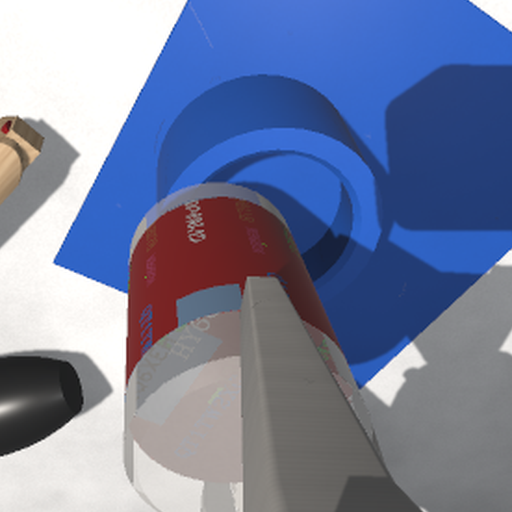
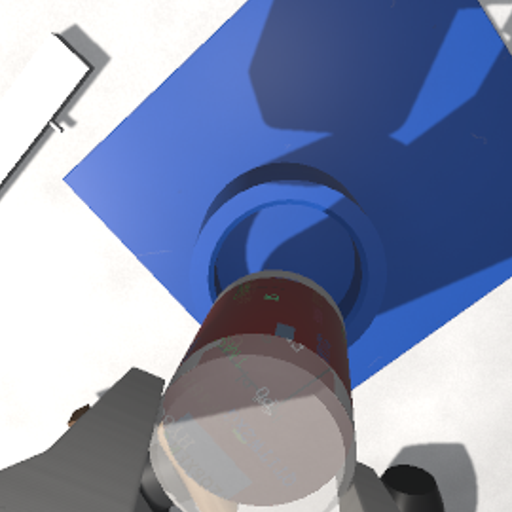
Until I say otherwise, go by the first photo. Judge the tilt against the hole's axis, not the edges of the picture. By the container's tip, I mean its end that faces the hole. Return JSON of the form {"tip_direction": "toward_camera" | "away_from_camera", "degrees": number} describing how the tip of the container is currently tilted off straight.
{"tip_direction": "away_from_camera", "degrees": 6}

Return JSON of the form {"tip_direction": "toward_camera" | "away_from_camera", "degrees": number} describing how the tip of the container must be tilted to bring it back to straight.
{"tip_direction": "toward_camera", "degrees": 6}

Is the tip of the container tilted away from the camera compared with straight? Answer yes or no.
yes

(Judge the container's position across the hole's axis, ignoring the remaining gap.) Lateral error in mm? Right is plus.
-13.9 mm

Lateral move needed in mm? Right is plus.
13.9 mm

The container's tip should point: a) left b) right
b

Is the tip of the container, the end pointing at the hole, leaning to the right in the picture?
No
